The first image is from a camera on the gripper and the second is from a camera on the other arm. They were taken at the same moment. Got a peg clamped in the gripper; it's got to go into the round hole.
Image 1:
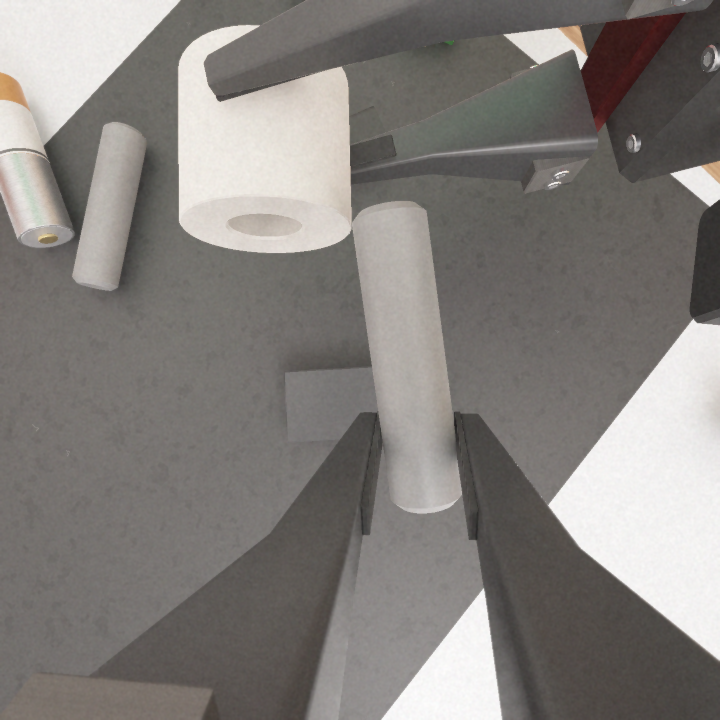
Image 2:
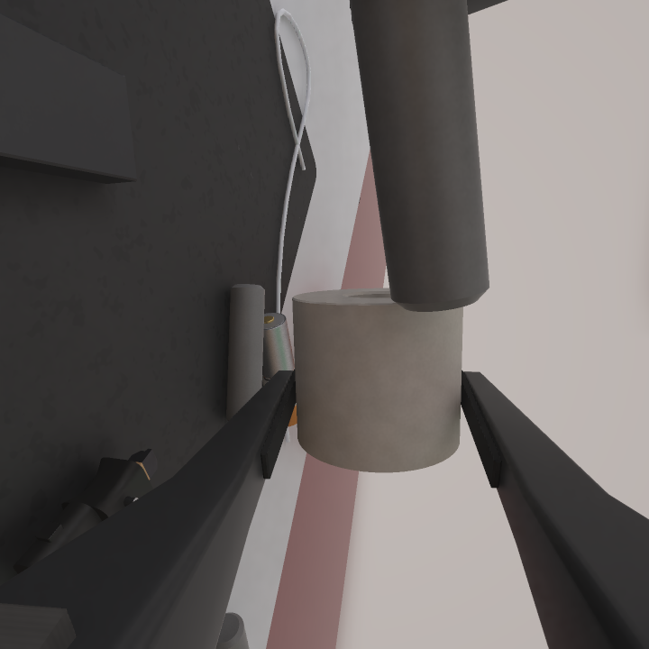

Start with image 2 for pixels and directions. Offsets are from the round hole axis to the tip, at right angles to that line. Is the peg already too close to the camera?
Yes
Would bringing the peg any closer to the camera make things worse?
Yes
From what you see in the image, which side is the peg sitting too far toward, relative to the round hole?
The right
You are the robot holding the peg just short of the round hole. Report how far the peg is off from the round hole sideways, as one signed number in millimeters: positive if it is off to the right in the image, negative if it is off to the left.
+12.6 mm
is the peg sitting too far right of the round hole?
yes
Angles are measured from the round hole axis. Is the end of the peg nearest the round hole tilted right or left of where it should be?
right
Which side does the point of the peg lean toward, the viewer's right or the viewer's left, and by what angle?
The viewer's right, 7°
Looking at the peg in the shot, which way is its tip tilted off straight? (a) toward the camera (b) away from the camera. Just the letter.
b
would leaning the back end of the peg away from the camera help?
yes
